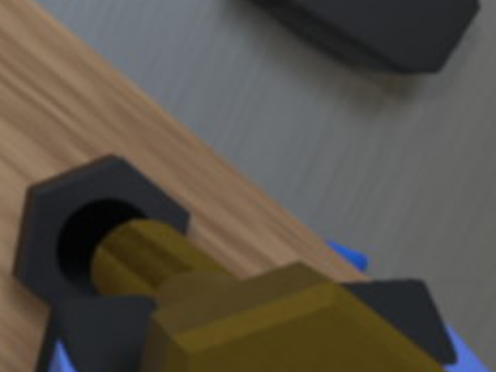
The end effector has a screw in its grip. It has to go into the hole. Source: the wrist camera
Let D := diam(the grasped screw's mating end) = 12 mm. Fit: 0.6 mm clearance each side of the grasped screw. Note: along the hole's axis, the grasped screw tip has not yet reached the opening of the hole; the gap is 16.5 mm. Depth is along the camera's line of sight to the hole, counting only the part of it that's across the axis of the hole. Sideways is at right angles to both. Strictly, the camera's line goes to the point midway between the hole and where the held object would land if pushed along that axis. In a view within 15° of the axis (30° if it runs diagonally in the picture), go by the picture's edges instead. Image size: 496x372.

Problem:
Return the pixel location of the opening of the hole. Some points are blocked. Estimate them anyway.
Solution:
[106, 248]
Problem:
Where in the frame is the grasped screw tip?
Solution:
[142, 268]
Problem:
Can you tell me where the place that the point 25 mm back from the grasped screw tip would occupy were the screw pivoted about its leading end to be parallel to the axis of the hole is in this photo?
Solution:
[218, 313]
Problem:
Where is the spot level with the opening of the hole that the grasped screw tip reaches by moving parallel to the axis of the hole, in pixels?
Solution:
[102, 245]
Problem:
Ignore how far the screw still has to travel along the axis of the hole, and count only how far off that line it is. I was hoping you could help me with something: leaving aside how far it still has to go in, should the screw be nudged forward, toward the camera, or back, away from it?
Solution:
back
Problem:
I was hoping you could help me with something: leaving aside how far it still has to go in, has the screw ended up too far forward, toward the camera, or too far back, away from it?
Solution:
forward
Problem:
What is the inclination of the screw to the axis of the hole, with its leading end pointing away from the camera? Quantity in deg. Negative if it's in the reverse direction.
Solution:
10
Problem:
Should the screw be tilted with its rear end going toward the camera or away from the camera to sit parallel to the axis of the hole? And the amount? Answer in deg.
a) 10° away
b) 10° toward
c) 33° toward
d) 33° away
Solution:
a
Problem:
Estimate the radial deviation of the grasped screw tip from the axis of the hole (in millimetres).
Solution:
1 mm
